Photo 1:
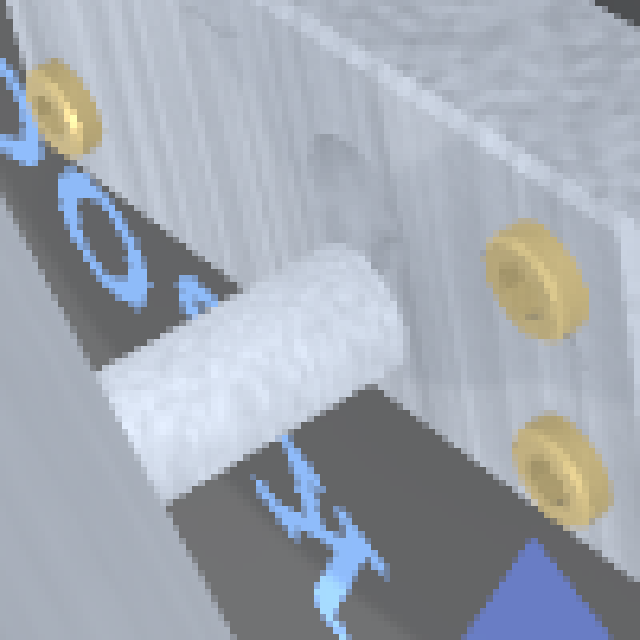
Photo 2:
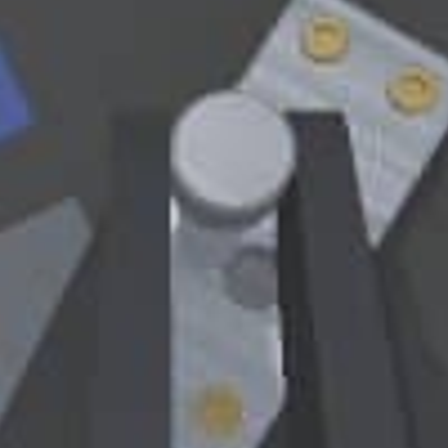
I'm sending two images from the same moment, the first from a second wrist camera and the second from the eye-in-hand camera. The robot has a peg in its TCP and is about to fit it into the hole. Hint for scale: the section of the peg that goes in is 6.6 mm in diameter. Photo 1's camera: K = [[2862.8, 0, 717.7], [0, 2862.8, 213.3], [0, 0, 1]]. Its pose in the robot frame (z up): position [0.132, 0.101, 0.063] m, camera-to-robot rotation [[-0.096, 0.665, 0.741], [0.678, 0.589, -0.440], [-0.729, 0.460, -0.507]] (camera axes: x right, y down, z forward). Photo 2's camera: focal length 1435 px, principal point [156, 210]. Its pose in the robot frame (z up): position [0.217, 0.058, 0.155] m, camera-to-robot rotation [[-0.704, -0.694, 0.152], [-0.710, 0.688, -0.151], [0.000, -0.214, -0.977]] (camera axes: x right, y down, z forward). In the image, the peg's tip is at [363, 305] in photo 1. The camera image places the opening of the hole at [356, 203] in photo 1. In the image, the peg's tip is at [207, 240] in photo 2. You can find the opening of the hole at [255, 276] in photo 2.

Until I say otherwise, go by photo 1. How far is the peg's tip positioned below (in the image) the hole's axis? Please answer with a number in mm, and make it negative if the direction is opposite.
+4.2
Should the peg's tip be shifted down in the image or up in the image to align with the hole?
up
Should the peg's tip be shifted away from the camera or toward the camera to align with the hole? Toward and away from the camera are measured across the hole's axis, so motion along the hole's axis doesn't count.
toward
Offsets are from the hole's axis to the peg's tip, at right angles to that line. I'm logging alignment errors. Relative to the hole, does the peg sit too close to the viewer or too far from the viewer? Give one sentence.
It sits too far from the viewer.
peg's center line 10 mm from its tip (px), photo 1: [183, 408]
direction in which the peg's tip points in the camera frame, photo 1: [0.74, -0.44, 0.51]
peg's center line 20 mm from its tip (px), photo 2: [219, 196]
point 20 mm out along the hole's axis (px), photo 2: [270, 239]
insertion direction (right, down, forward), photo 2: [0.00, 0.21, 0.98]
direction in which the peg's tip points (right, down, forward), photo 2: [-0.02, 0.21, 0.98]
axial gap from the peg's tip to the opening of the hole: 0.2 mm
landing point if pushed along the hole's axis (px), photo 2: [207, 240]
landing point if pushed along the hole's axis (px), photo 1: [367, 303]
